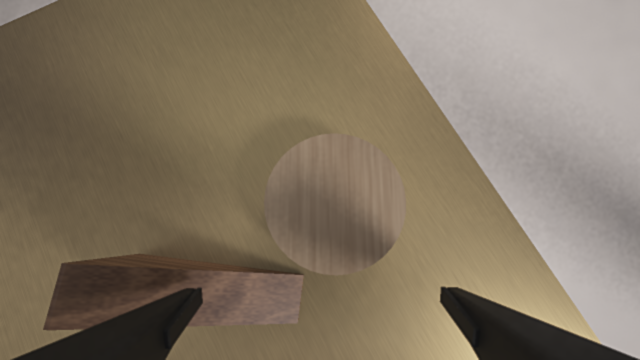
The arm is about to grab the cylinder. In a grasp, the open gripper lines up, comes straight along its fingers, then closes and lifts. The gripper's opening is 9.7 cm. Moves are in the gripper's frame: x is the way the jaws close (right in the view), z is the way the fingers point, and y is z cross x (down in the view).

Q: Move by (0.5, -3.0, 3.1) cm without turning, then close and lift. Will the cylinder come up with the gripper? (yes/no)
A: yes

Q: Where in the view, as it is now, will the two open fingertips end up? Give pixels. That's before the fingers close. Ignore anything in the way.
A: (233, 204) and (427, 203)
